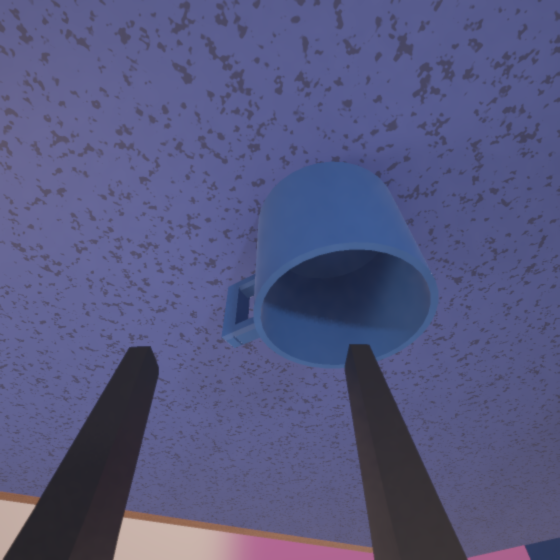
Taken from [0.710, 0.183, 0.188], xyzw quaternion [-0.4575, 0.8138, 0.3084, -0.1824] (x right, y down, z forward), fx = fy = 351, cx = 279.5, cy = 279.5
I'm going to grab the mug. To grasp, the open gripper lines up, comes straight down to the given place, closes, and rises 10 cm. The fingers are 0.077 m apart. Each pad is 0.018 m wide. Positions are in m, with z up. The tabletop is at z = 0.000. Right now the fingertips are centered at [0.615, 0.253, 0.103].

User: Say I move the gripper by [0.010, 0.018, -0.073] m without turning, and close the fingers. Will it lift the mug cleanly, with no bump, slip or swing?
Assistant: Yes.

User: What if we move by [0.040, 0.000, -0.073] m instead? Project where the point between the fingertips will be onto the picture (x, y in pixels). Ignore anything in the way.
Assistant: [212, 190]

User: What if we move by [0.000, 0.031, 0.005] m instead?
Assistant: [190, 389]

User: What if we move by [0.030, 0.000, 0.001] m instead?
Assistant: [204, 314]

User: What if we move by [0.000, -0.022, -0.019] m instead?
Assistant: [296, 302]
